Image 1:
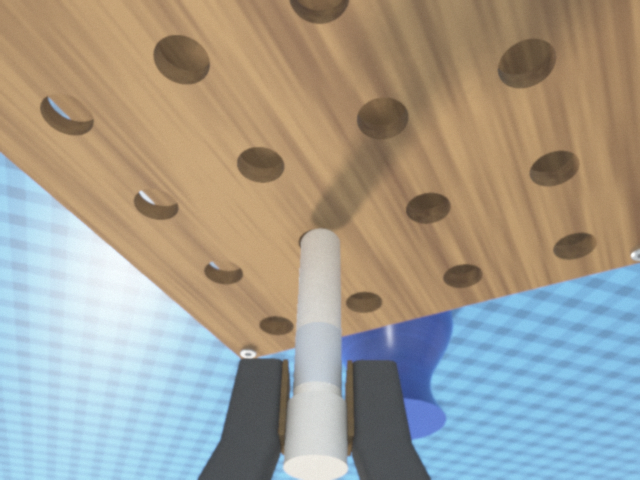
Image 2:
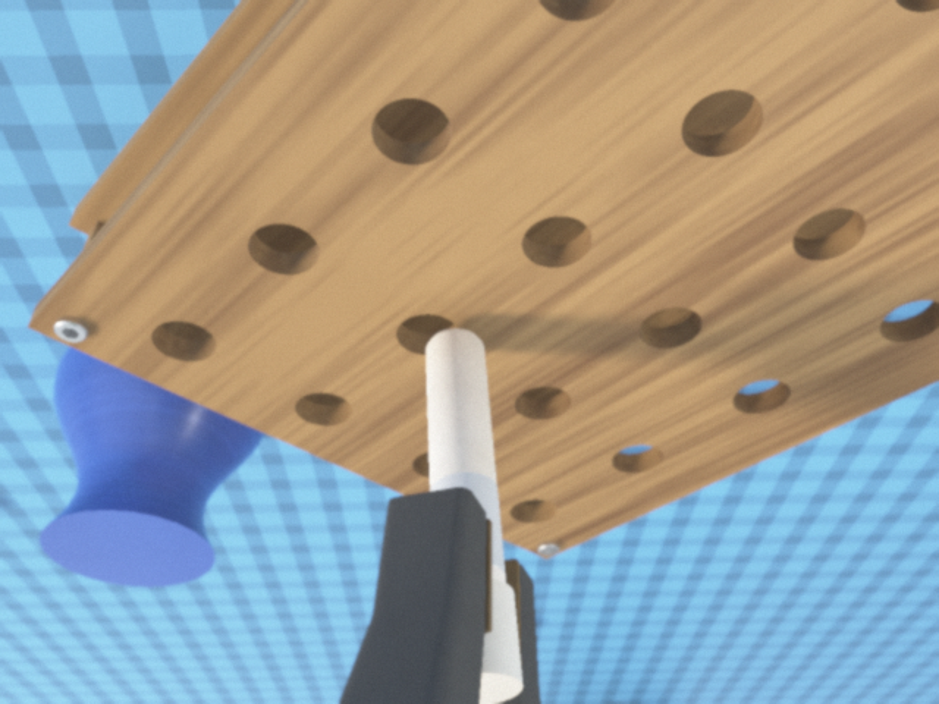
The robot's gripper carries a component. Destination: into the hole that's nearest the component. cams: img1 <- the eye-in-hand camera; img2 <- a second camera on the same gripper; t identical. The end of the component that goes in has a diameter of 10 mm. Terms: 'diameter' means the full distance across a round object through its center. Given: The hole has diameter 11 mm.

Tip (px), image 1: [320, 241]
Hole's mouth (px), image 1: [319, 242]
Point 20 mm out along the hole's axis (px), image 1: [317, 305]
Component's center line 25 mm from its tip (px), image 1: [319, 321]
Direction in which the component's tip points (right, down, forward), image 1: [0.02, -0.73, 0.69]
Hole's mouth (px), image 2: [427, 335]
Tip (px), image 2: [454, 346]
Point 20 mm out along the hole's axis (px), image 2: [426, 429]
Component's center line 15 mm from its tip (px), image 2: [459, 417]
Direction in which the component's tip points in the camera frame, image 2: [-0.06, -0.76, 0.64]
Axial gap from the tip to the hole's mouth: 3.6 mm
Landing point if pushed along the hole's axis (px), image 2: [454, 330]
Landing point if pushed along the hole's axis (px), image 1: [321, 230]
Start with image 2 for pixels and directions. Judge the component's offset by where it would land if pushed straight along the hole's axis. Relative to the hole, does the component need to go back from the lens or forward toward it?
Back from the lens, 1.2 mm.
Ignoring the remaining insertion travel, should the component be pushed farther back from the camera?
Yes.
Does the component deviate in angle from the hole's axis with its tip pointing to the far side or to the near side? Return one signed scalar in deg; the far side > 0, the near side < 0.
1
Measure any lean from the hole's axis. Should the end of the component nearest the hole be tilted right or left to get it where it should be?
right
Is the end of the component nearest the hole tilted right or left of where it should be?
left
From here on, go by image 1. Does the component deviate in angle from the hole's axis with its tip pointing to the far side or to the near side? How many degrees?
2° to the far side
